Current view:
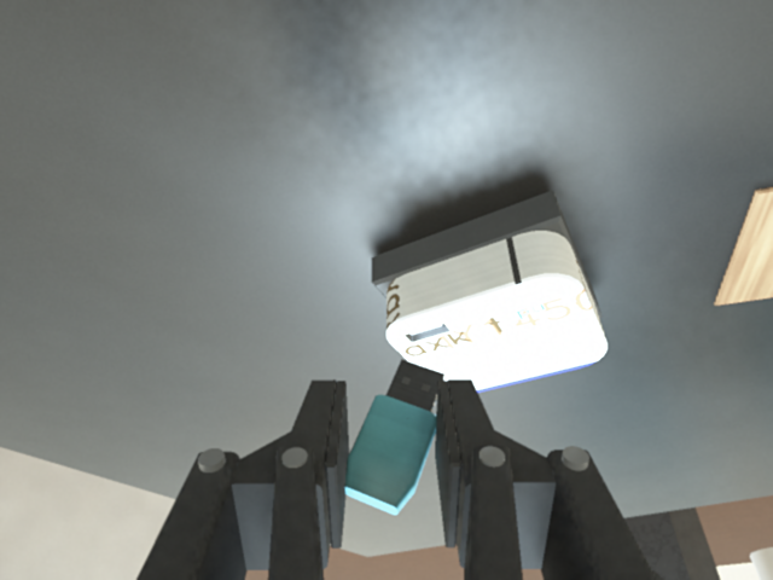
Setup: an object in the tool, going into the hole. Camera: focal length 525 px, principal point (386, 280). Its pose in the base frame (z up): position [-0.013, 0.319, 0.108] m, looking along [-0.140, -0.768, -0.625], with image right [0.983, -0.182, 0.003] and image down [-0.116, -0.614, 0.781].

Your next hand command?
Tilt the object's rear end 22° right and 2° farther from the camera, pivoting on its tip. Twist it 29° counterclockwise, as seen from its rear end. Shift the object 1.7 mm right and 4.2 mm farther from the camera. Then push it straight in.

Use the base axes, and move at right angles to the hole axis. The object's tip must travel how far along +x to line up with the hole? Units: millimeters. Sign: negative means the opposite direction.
+1.3

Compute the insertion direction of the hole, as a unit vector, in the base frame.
[0.00, 0.00, -1.00]

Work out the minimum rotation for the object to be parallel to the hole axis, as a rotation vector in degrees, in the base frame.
[4, 21, 0]
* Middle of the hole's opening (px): (427, 332)
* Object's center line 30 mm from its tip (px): (379, 478)
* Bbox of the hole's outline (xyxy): [403, 322, 451, 343]
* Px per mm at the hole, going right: 3.6
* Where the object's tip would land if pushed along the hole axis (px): (420, 324)
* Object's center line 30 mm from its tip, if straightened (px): (429, 488)
